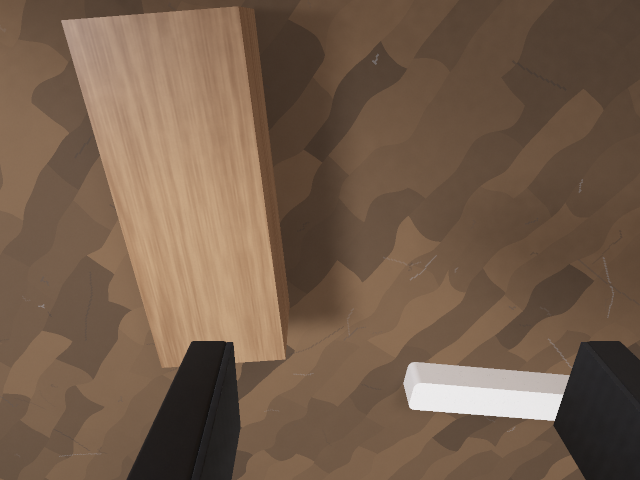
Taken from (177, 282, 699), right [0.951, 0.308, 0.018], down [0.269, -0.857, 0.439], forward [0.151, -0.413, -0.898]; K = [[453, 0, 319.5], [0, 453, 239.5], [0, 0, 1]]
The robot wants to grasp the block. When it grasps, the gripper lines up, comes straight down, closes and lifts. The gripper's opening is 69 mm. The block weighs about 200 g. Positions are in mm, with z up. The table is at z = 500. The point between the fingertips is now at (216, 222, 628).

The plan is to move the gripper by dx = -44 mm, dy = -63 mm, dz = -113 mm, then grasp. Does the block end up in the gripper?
Yes.

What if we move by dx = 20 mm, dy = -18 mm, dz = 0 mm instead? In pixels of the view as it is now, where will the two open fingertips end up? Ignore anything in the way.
(303, 459) and (598, 458)

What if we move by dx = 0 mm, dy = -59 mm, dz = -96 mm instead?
(237, 326) and (389, 326)

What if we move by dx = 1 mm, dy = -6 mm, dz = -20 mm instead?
(248, 348) and (518, 347)

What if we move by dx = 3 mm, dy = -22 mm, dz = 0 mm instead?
(228, 459) and (526, 457)
